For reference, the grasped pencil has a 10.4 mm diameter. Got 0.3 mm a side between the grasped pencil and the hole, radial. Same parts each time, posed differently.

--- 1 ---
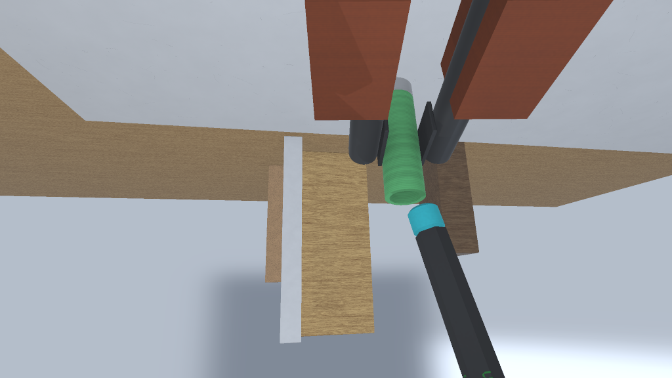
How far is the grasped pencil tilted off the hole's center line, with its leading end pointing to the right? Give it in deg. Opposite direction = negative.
-12
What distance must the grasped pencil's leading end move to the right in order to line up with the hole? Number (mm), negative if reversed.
-5
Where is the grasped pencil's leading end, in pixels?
[421, 208]
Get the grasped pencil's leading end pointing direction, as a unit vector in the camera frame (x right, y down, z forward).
[-0.20, -0.86, 0.48]
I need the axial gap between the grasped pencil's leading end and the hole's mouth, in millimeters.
5

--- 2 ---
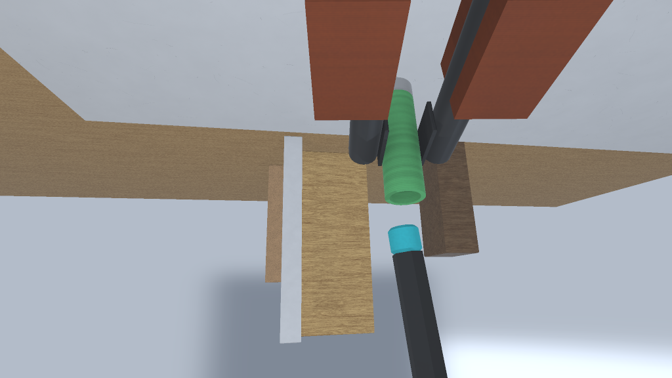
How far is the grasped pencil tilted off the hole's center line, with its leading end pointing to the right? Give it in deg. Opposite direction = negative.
-5
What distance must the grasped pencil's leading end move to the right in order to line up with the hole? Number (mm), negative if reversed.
+2
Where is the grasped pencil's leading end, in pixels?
[402, 227]
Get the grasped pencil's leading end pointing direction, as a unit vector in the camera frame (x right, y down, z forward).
[-0.11, -0.94, 0.33]
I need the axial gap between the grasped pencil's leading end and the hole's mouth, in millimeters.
10

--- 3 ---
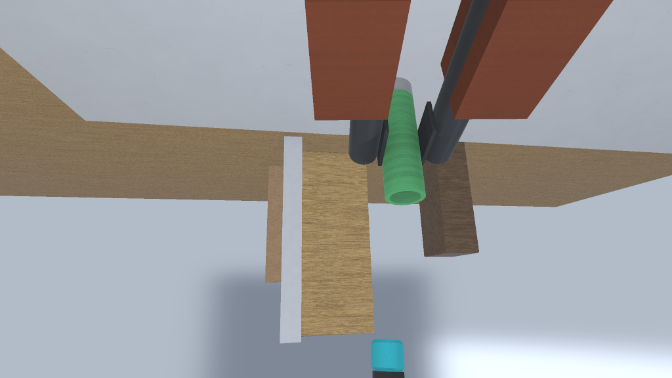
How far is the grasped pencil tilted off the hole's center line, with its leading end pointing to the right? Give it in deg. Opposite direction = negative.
+2
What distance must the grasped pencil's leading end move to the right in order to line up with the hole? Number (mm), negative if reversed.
+10
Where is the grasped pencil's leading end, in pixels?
[386, 340]
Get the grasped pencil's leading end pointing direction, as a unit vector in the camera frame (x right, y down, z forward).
[0.04, -0.89, 0.45]
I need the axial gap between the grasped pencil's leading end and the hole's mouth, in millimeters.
45

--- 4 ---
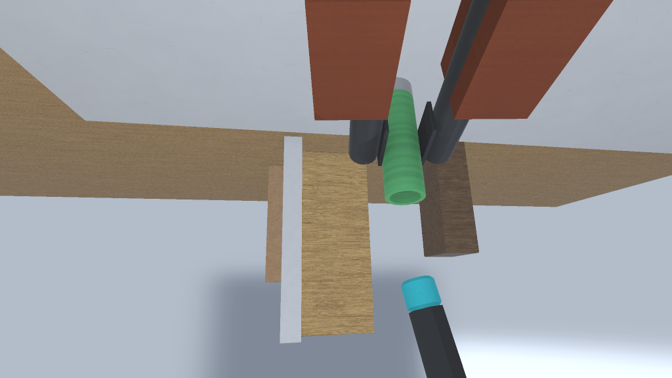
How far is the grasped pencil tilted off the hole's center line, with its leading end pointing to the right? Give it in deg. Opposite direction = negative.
-11
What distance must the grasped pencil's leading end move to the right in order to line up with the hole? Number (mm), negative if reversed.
-1
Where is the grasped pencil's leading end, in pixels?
[416, 279]
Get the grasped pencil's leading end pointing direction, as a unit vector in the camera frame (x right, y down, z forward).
[-0.19, -0.87, 0.45]
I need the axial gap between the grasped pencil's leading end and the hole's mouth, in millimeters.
29

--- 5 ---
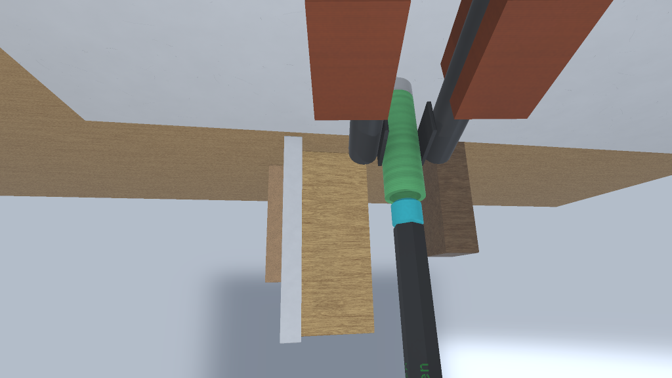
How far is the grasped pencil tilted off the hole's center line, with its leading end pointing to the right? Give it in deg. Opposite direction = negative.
0
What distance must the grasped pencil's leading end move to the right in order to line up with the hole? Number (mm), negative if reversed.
0
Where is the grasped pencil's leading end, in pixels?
[405, 202]
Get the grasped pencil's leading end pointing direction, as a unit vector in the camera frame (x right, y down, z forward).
[0.00, -0.91, 0.42]
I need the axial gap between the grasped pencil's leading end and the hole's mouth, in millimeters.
2
